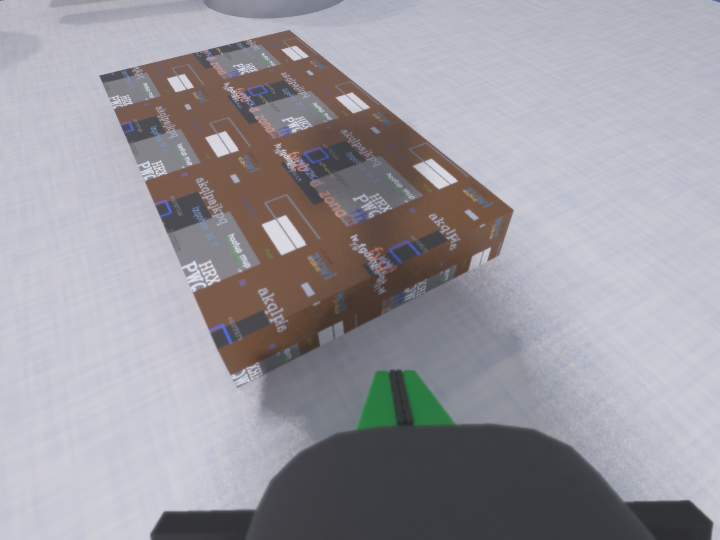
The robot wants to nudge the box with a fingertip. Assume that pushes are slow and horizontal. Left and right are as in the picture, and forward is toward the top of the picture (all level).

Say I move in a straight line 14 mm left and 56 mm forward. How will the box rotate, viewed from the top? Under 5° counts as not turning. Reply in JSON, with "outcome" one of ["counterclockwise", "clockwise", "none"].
{"outcome": "none"}
